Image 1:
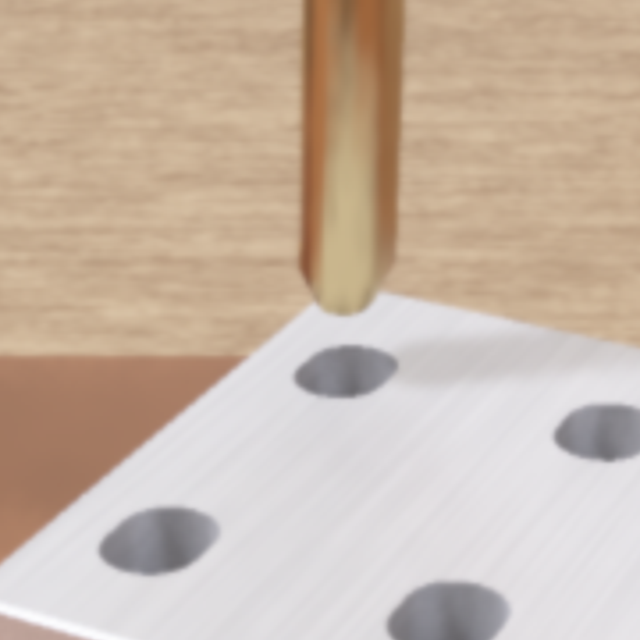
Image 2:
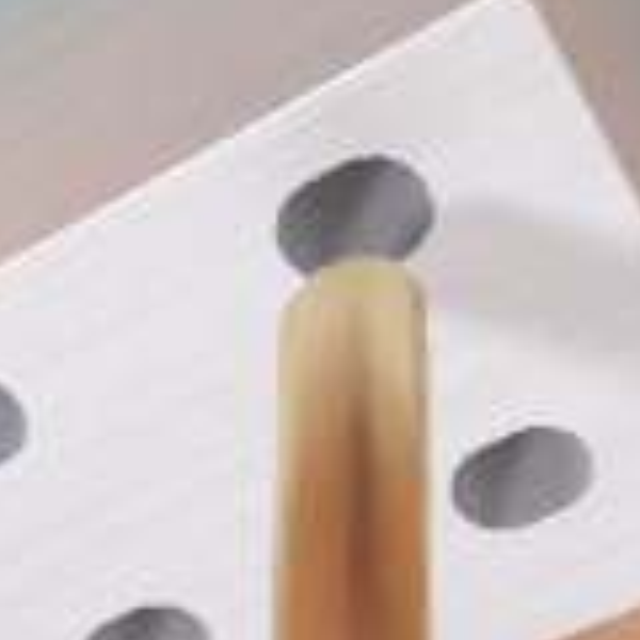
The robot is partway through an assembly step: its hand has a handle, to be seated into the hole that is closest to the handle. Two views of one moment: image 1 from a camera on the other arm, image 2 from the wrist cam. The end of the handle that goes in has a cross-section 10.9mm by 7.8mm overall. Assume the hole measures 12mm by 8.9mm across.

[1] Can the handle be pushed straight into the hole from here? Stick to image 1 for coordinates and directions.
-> Yes. It's lined up and straight, so push it straight in.
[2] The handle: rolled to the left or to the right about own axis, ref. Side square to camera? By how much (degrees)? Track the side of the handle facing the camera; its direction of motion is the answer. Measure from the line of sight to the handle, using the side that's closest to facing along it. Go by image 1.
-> Left, 25 degrees
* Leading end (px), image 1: [347, 302]
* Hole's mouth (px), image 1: [346, 371]
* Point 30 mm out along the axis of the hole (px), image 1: [353, 60]
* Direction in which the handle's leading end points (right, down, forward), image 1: [-0.01, 0.79, 0.61]
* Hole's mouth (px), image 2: [354, 222]
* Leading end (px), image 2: [352, 284]
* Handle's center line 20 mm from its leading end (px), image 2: [351, 472]
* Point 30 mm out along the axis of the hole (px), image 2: [352, 500]
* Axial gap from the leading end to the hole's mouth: 7.2 mm
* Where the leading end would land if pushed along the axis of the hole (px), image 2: [353, 222]
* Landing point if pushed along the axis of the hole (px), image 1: [345, 371]
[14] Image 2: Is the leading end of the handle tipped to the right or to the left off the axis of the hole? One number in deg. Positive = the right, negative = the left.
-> 0
